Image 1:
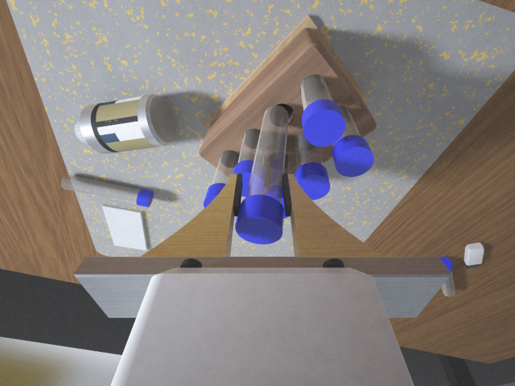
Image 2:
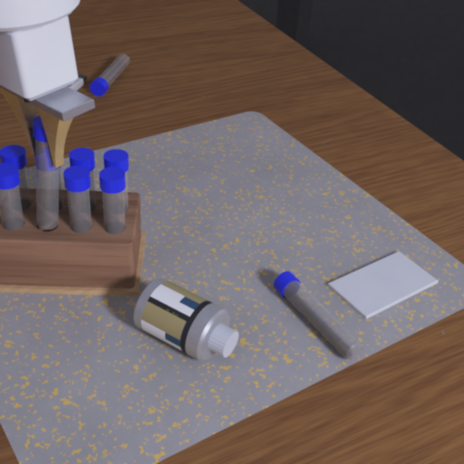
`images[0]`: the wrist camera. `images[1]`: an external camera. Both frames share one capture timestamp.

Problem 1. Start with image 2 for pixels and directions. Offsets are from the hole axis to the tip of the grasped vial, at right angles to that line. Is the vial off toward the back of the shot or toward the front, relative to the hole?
Toward the front
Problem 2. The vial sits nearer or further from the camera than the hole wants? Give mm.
Nearer, 3.7 mm.
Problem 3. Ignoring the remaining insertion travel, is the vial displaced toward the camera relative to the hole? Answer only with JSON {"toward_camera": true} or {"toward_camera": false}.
{"toward_camera": true}
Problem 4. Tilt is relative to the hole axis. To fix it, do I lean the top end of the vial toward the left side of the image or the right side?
Left side
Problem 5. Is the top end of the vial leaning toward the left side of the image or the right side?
Right side
